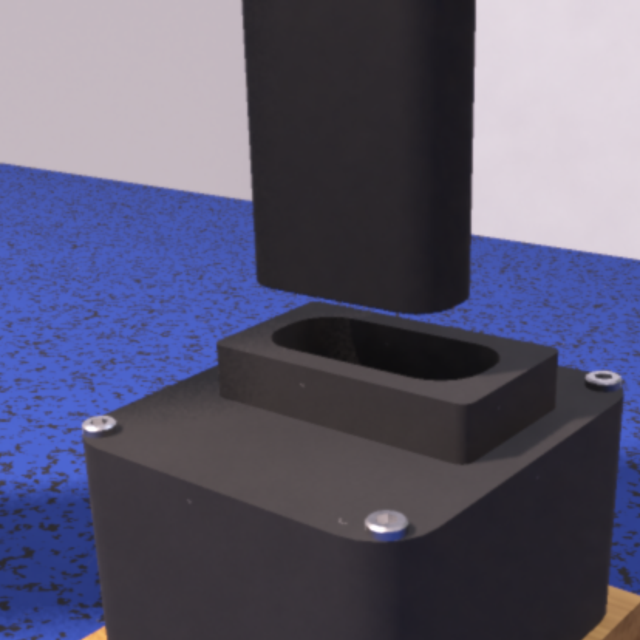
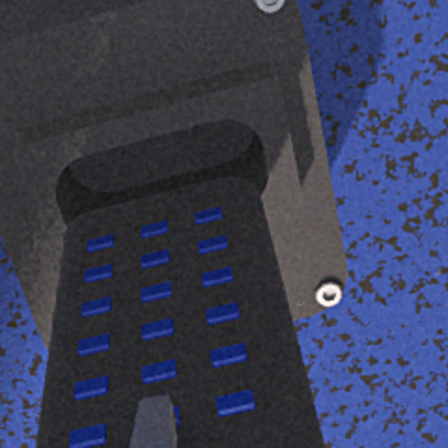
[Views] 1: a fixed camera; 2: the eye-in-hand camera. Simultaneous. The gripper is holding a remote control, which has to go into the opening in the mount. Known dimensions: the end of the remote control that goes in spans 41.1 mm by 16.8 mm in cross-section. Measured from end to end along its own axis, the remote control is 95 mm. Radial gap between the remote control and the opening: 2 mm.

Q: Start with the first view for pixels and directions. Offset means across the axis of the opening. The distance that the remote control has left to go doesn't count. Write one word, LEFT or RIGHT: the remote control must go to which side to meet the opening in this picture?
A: RIGHT

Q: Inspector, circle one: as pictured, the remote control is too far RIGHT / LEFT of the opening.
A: Left

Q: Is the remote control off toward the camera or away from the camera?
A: toward the camera

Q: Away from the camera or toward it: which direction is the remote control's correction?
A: Away from the camera.
